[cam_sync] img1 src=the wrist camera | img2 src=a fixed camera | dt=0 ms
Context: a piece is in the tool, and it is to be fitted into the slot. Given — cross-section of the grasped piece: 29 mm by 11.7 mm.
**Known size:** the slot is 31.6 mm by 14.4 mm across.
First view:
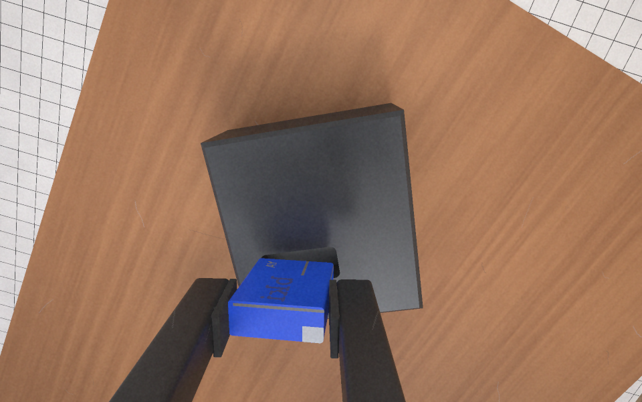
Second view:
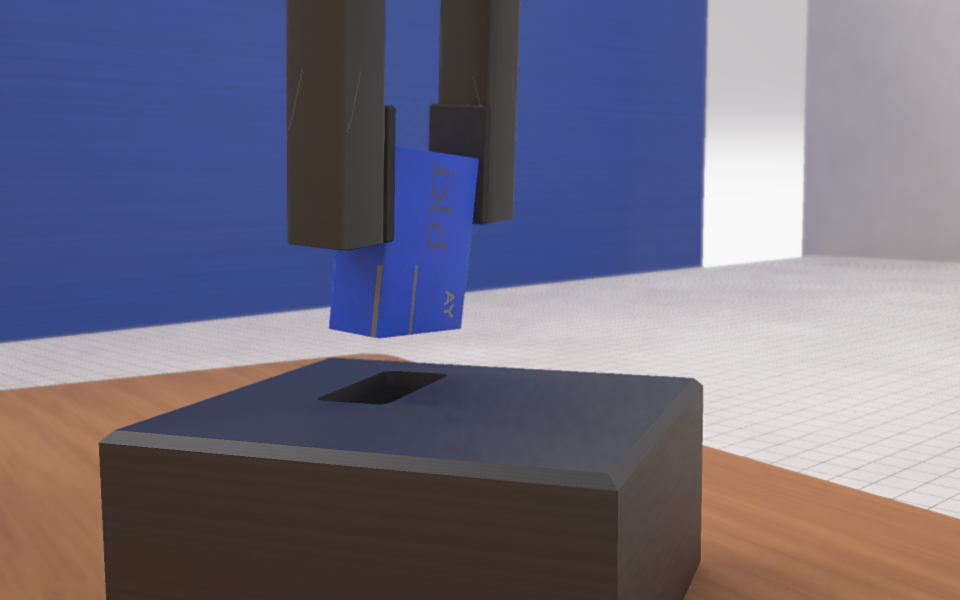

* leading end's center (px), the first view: (295,274)
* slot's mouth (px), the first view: (300,266)
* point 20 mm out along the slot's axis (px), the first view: (294,293)
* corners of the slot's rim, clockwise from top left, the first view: (259,255), (335,245), (340,277), (266,286)
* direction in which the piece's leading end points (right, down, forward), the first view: [0.11, -0.23, 0.97]
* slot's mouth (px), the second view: (386,386)
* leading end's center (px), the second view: (397,328)
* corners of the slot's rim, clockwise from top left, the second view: (312,400), (386,370), (451,374), (385,405)
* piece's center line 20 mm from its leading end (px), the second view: (408,223)
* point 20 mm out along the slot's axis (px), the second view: (384,282)
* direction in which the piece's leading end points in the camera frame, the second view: [-0.10, 0.99, 0.10]
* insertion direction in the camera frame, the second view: [0.01, 0.99, 0.11]
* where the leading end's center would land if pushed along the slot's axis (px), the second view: (398,387)
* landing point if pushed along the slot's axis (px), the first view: (298,261)
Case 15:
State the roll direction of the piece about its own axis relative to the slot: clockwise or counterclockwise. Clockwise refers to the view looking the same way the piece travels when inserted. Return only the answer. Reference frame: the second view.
clockwise
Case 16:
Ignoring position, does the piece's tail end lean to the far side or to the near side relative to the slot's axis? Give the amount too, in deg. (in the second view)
0.1° to the far side
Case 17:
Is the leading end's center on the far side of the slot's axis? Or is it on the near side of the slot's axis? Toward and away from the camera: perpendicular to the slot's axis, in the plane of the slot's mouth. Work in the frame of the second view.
near side
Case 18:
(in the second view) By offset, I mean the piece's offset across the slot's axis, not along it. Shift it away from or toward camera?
Away
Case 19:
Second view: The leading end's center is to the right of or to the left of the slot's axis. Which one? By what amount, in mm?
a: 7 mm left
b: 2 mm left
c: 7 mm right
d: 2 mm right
d
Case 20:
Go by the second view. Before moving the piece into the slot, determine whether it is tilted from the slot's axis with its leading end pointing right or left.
left
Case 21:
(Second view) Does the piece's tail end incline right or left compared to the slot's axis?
right
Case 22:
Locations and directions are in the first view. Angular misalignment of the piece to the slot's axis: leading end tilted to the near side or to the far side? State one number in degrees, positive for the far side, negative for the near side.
4.3
